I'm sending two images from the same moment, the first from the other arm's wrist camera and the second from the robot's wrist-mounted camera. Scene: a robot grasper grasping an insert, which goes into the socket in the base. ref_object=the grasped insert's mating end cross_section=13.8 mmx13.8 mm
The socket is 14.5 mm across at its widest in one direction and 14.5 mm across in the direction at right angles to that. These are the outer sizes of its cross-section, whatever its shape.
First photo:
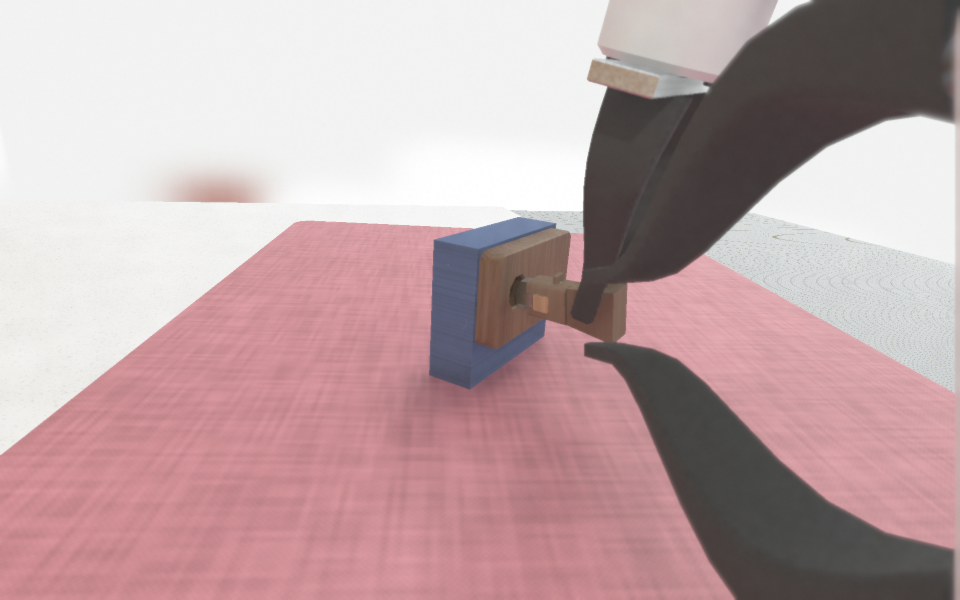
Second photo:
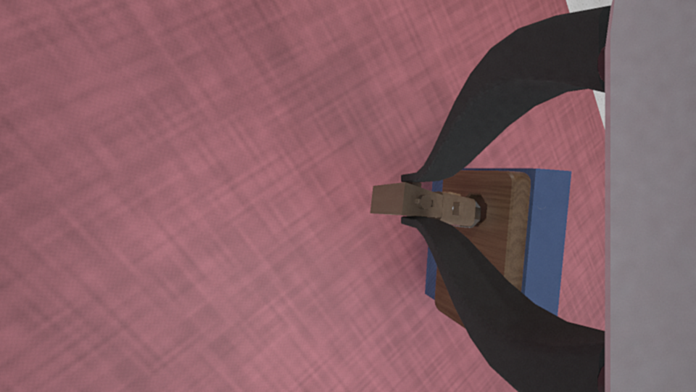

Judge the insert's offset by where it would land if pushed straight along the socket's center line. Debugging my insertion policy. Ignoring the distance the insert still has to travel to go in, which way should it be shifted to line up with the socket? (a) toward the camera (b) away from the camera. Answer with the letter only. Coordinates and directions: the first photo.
a
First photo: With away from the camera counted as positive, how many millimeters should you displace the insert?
-2.2 mm
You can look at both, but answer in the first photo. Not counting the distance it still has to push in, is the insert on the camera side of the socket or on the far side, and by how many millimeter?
On the far side, 2.2 mm.
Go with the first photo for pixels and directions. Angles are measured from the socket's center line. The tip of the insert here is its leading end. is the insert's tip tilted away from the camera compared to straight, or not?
yes
